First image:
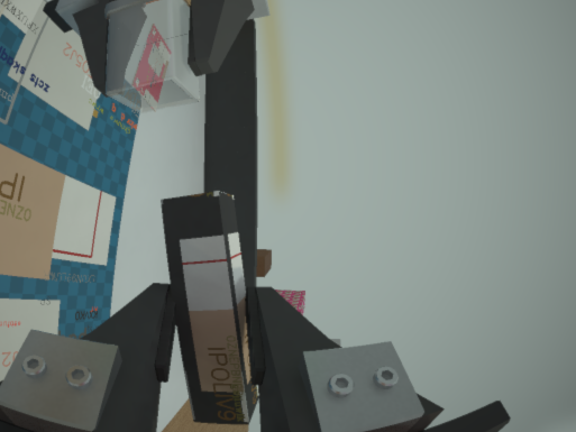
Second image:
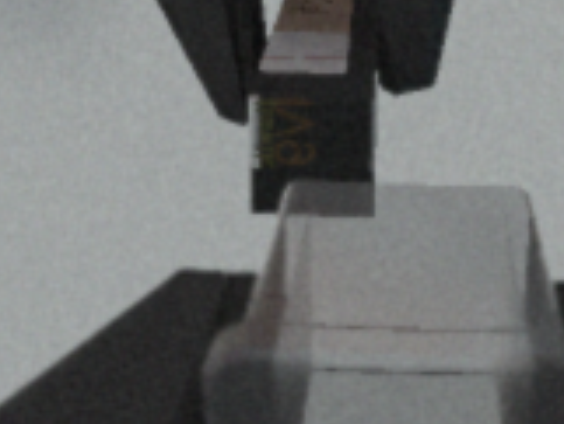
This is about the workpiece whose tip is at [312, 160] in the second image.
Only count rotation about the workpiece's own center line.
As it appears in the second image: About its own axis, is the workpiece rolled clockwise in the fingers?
yes
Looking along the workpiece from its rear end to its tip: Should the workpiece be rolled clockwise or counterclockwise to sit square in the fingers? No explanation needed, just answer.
clockwise
